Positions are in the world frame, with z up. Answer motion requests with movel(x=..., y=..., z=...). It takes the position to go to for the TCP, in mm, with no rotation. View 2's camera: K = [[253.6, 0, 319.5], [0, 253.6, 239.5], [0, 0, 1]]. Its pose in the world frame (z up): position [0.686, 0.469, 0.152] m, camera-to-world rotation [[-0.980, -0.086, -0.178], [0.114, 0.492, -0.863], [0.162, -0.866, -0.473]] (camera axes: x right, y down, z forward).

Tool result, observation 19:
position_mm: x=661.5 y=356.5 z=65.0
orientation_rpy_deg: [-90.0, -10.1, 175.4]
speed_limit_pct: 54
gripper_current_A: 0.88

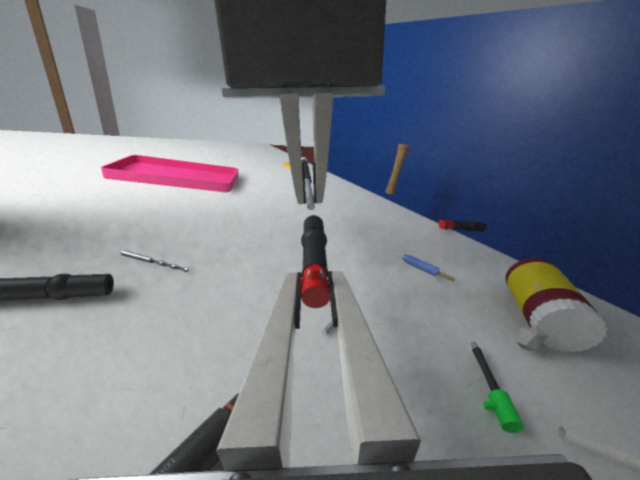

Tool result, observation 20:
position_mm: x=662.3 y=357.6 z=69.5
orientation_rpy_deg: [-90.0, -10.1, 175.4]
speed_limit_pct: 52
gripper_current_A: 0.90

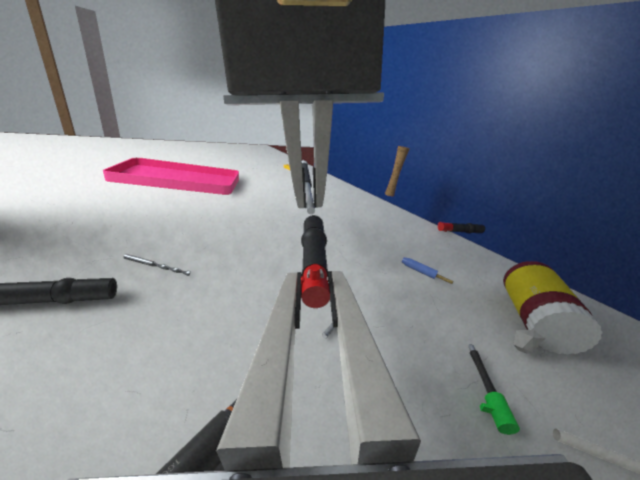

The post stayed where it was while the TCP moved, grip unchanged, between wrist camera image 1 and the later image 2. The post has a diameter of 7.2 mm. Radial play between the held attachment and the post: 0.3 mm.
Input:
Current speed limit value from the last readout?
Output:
52%
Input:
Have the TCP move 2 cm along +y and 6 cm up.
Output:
movel(x=662.3, y=377.6, z=129.5)
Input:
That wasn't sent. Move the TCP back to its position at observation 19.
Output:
movel(x=661.5, y=356.5, z=65.0)
